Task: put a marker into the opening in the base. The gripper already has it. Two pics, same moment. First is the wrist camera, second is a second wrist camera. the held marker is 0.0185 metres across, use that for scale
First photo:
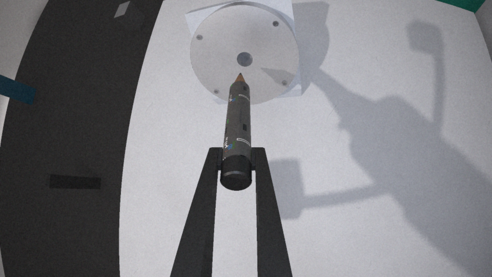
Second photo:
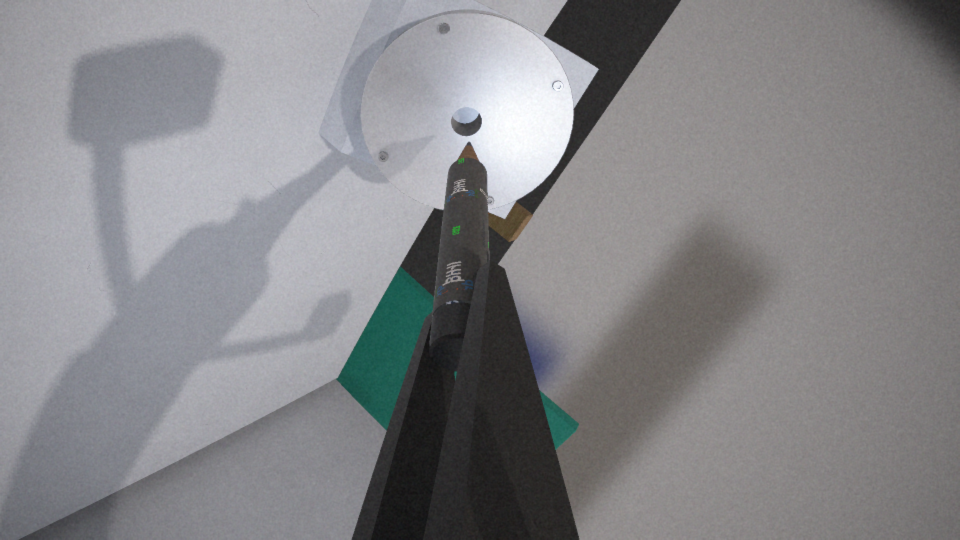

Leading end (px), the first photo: (240, 73)
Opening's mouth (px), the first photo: (244, 59)
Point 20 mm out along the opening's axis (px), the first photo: (242, 66)
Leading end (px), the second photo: (469, 143)
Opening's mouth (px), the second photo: (466, 121)
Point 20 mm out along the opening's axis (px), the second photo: (467, 132)
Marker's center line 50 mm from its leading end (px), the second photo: (466, 192)
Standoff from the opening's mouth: 38 mm
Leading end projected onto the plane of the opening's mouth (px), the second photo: (466, 121)
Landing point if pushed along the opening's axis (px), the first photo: (244, 59)
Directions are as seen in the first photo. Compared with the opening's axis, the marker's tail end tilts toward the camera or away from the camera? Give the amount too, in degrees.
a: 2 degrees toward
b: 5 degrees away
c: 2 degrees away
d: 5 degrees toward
a
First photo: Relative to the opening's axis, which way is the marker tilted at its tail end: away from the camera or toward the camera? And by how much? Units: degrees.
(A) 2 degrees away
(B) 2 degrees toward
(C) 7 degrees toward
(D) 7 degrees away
B
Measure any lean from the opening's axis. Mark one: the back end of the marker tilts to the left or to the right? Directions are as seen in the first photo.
right
